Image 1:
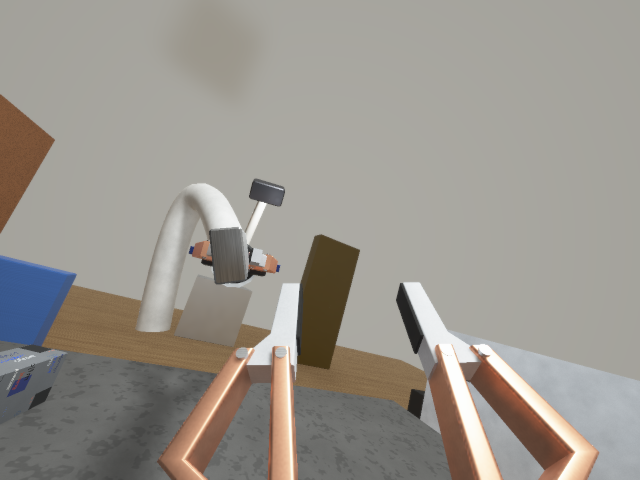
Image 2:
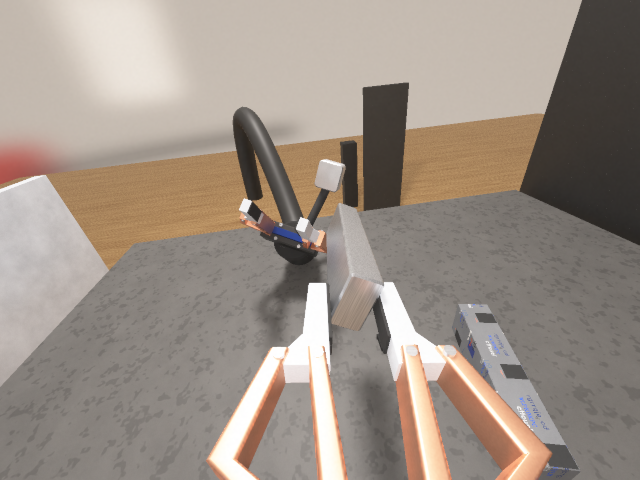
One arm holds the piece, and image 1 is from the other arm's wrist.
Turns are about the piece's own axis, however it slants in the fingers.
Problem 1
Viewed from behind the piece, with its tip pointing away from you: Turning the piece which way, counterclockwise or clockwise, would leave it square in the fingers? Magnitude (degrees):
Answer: 20 degrees counterclockwise
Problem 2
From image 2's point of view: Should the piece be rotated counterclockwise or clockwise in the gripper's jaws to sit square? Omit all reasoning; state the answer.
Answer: Counterclockwise
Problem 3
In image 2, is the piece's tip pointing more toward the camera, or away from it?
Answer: Away
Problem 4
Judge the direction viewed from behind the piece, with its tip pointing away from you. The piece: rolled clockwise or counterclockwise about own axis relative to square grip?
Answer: Clockwise
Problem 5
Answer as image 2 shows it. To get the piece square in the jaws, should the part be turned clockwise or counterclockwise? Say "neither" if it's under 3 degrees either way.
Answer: Counterclockwise
